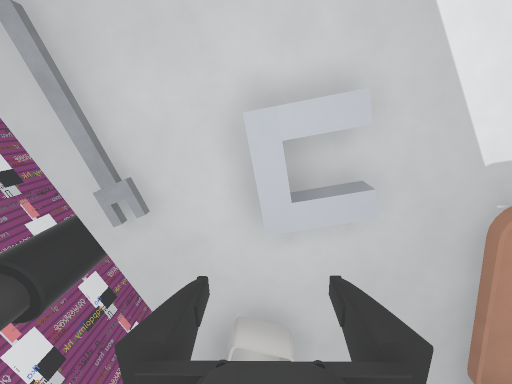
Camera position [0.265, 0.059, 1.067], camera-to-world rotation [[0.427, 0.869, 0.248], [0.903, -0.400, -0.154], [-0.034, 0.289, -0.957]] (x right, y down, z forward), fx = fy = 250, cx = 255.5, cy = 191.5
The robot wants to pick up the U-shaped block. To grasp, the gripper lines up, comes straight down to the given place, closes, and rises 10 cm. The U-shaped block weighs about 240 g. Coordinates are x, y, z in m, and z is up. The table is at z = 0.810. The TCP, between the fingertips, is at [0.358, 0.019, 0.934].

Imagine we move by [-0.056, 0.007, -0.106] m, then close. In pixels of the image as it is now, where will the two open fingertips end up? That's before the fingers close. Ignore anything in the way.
[211, 168] and [288, 167]

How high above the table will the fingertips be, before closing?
0.018 m

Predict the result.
It's held firmly, and lifts cleanly.

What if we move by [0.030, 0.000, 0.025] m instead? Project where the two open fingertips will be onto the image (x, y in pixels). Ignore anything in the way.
[225, 354] and [359, 355]

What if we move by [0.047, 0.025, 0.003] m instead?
[276, 332] and [394, 332]
